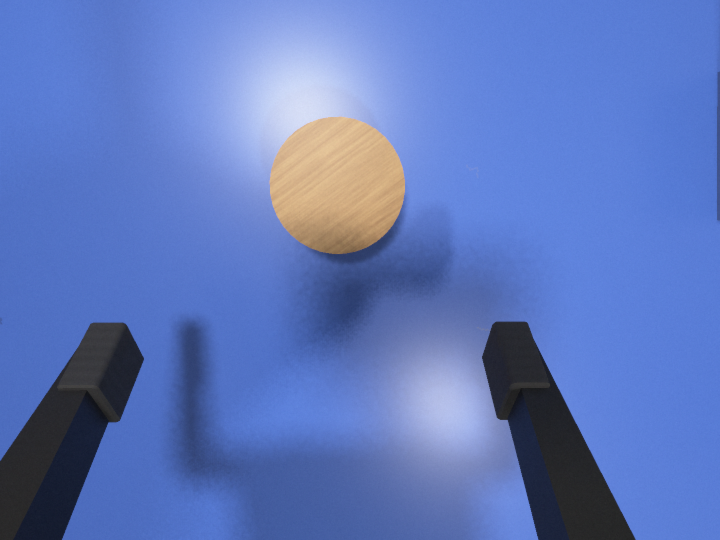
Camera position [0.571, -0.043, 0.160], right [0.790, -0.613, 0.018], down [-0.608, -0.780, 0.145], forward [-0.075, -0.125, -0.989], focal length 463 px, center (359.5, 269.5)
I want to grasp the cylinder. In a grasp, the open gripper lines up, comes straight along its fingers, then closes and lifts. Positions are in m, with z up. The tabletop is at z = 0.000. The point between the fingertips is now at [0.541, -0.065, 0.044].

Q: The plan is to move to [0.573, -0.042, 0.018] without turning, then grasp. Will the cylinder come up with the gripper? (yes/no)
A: yes
